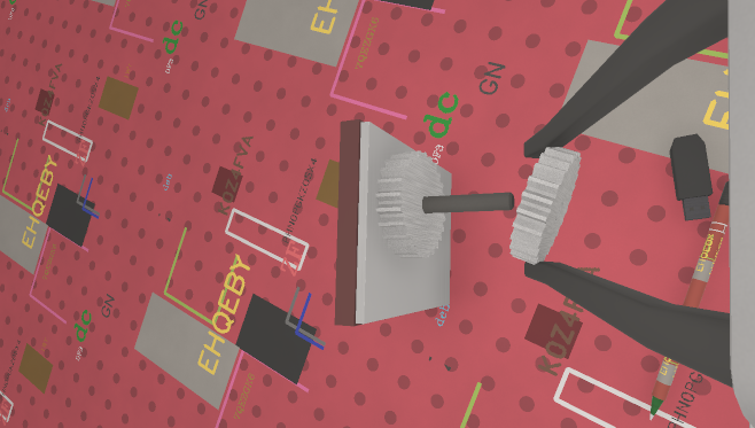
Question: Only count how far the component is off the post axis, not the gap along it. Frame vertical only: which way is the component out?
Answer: Toward the bottom

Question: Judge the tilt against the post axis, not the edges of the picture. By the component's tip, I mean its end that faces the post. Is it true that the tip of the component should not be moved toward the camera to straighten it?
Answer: No

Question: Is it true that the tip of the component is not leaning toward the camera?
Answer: Yes

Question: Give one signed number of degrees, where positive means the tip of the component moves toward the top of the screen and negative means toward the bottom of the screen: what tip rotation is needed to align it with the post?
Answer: -21
